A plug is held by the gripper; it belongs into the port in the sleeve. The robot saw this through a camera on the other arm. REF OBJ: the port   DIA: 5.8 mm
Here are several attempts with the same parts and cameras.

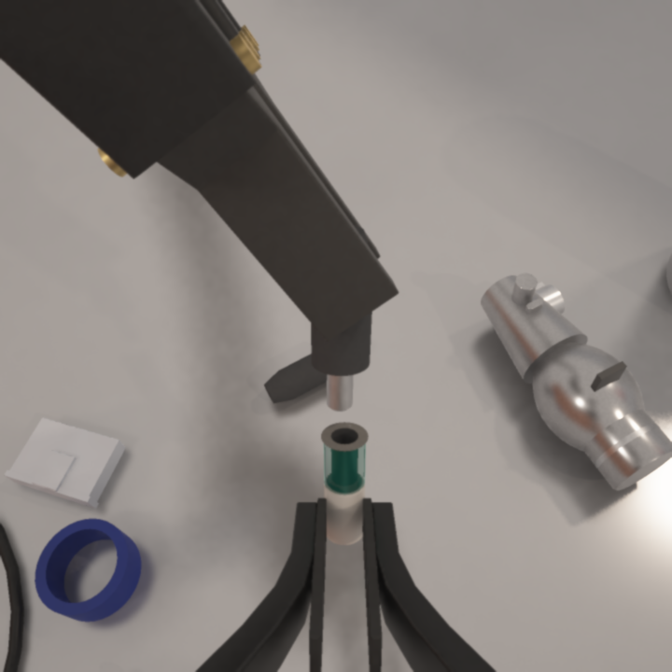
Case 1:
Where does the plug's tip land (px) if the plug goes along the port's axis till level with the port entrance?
(339, 422)

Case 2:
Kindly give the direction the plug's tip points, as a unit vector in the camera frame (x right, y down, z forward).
[-0.02, 0.89, 0.45]

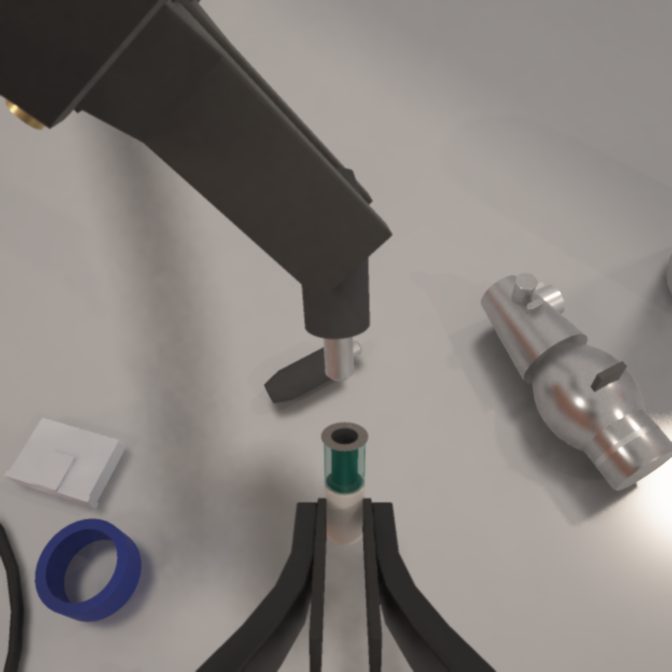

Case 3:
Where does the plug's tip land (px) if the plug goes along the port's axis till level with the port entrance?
(340, 445)

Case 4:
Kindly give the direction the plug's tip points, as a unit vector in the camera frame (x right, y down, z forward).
[0.04, 0.89, 0.45]

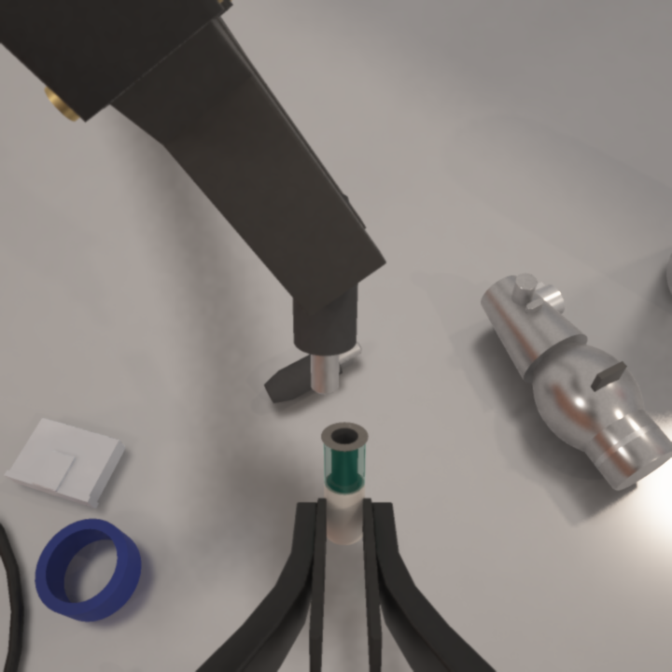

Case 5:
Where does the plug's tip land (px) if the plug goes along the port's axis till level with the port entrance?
(325, 437)

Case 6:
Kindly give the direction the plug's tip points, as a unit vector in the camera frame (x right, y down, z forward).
[-0.01, 0.89, 0.46]

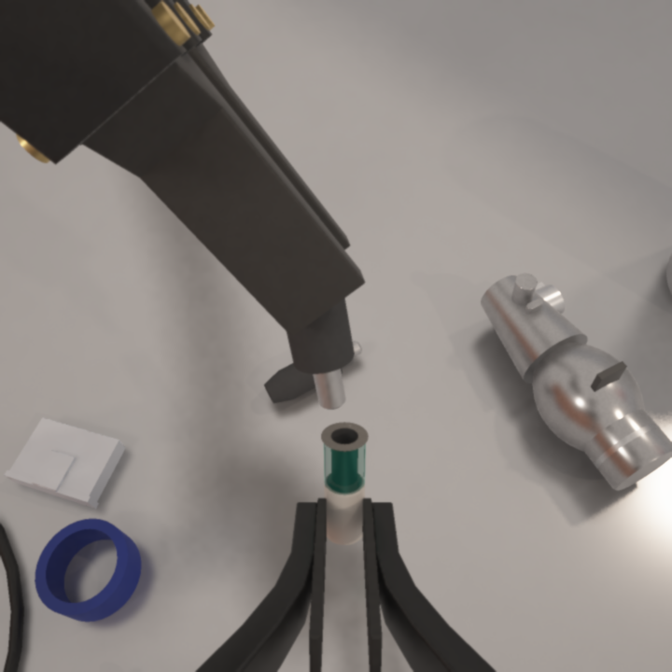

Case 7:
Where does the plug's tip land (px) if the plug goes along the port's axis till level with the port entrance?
(333, 436)

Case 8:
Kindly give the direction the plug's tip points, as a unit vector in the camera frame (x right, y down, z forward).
[0.16, 0.87, 0.46]

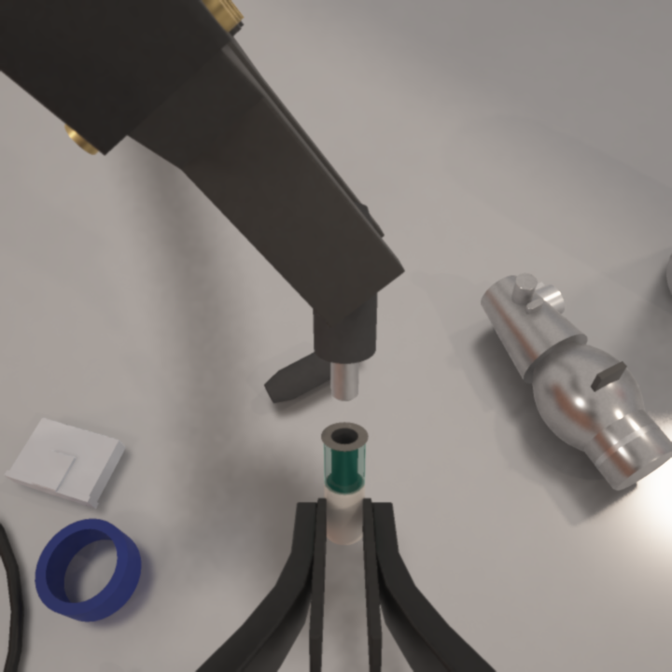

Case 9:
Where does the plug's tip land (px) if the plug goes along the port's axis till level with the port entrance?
(344, 436)

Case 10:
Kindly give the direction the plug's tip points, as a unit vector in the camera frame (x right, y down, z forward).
[0.00, 0.88, 0.47]

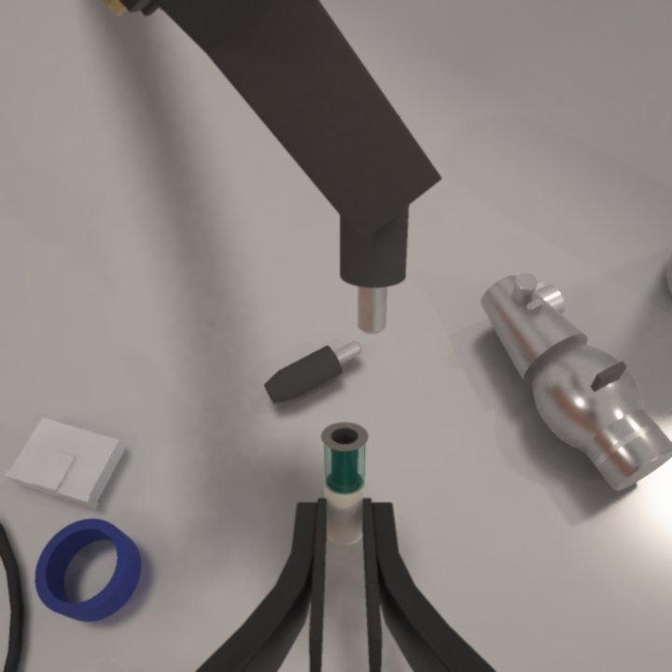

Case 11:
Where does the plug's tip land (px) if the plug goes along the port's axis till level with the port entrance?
(368, 435)

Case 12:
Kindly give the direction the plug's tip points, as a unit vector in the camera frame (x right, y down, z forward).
[0.00, 0.89, 0.45]

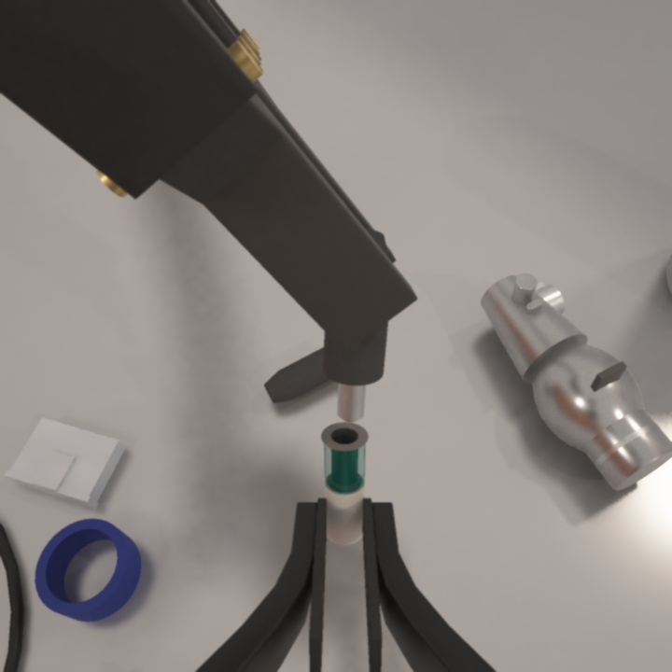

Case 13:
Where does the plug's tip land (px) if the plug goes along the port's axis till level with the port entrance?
(350, 435)

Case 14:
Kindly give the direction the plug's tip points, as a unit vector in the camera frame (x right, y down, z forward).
[-0.05, 0.89, 0.44]
